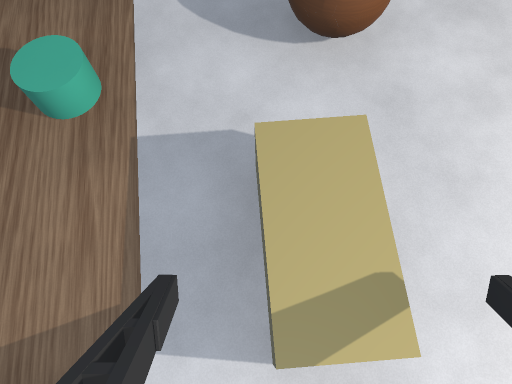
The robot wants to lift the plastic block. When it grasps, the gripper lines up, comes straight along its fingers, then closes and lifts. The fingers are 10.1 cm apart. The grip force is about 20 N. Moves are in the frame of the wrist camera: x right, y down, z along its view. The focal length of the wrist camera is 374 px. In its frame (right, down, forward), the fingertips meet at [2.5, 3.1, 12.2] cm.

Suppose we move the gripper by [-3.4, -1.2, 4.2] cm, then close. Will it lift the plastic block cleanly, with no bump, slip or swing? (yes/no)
no
